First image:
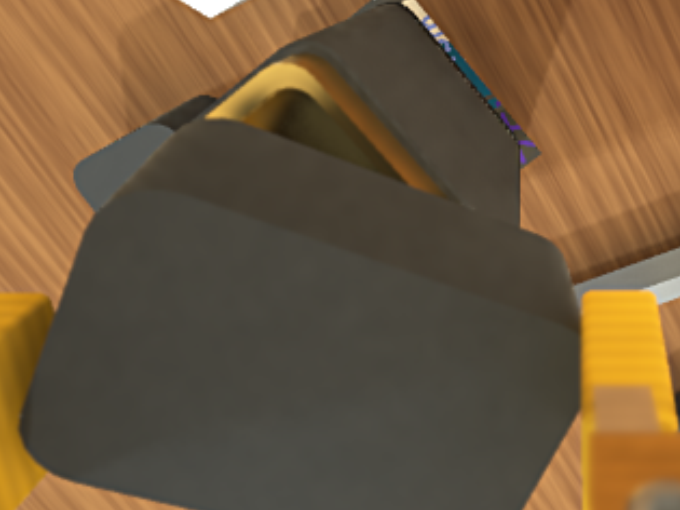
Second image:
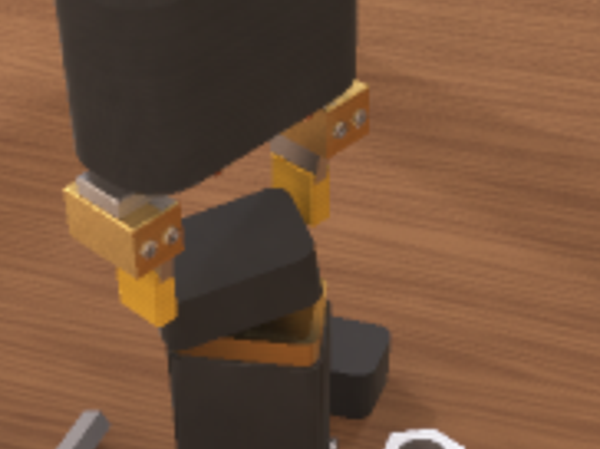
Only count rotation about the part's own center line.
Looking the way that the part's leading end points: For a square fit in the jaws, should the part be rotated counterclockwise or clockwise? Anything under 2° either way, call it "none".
Counterclockwise

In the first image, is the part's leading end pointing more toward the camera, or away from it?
Away

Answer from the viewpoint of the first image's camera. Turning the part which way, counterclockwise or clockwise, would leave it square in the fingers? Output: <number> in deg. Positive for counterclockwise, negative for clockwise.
27

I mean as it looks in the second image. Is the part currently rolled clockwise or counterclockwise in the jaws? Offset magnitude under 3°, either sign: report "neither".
Clockwise

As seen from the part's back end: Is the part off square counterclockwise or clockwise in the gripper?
Clockwise
